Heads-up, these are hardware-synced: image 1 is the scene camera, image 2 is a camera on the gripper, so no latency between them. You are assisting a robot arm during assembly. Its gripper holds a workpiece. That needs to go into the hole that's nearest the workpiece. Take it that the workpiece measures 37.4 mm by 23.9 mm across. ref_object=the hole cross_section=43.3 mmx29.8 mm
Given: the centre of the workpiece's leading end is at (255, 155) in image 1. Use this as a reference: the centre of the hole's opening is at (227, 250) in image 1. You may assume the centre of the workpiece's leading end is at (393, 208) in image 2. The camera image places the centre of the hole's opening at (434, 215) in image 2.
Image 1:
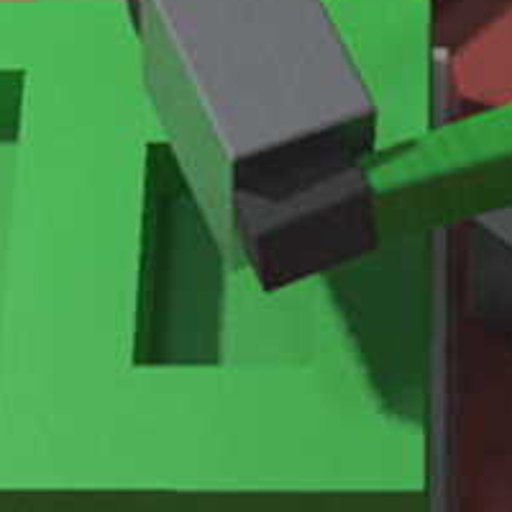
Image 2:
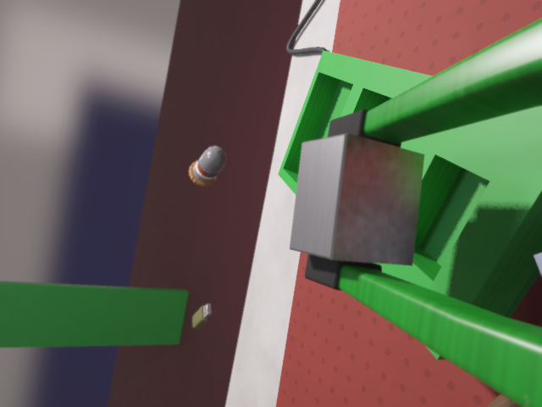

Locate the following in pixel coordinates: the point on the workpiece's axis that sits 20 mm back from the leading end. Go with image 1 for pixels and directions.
(255, 88)

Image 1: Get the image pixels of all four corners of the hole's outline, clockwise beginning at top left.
(146, 141), (320, 139), (313, 365), (131, 366)

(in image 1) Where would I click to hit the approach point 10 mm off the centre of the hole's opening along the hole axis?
(221, 219)

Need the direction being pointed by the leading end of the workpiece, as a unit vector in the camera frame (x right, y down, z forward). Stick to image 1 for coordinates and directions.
[0.04, 0.61, 0.79]

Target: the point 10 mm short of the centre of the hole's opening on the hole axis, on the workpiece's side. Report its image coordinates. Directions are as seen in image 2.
(415, 211)

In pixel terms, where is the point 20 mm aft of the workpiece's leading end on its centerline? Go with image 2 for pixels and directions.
(350, 201)

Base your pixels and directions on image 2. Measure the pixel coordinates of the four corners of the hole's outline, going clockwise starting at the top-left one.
(435, 154), (490, 181), (433, 281), (390, 242)

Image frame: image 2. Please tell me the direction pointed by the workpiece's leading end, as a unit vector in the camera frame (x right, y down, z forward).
[0.87, 0.13, 0.48]

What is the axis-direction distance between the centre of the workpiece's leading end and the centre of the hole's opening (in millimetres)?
27

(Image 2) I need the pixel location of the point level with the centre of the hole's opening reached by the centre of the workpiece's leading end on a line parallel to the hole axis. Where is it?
(447, 221)

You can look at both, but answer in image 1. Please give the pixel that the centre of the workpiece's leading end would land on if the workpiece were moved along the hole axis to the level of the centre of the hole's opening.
(270, 244)

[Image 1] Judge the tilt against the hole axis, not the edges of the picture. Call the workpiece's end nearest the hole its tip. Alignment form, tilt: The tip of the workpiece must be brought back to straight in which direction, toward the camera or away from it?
The tip must be brought back 2° toward the camera.

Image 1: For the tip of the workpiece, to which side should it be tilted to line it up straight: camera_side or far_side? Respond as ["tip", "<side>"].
["tip", "camera_side"]

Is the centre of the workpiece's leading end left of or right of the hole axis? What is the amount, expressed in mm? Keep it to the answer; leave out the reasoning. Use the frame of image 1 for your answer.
7 mm right

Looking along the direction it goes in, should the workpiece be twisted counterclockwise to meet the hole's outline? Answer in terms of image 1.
No.

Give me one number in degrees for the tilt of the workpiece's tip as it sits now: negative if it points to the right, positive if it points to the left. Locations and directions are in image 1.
+5°

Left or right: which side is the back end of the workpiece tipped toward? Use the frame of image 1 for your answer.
Right

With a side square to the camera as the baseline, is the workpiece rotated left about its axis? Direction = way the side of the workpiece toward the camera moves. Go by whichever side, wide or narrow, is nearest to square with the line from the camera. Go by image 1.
No

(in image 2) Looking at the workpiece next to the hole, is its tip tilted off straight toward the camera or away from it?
Its tip is tilted off away from the camera.

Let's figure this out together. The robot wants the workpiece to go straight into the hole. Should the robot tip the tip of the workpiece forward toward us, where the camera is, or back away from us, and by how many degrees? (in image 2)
Forward toward us, 5 degrees.
